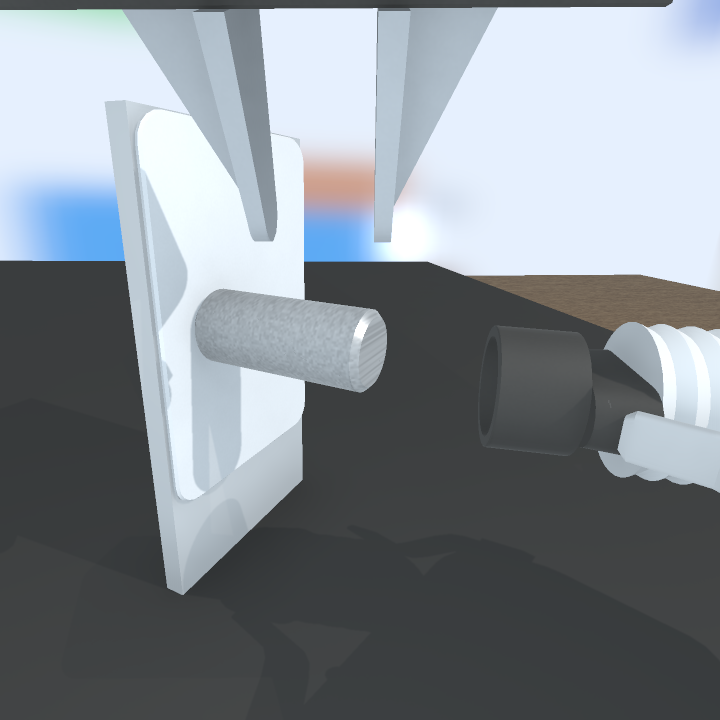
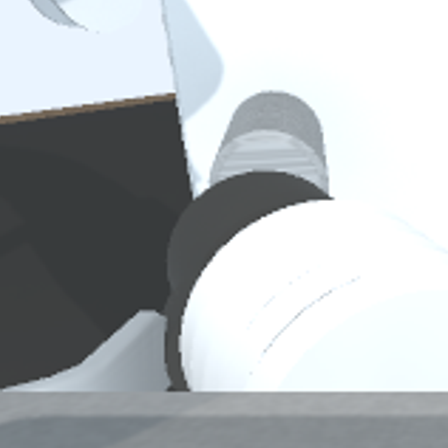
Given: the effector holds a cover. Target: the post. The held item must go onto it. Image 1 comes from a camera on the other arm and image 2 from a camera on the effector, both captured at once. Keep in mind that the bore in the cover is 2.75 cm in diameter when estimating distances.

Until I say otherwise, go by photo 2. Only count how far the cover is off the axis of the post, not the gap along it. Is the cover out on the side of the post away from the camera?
Yes
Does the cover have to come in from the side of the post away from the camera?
Yes
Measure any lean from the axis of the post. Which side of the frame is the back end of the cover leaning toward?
Right
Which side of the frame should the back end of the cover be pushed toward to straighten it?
Left
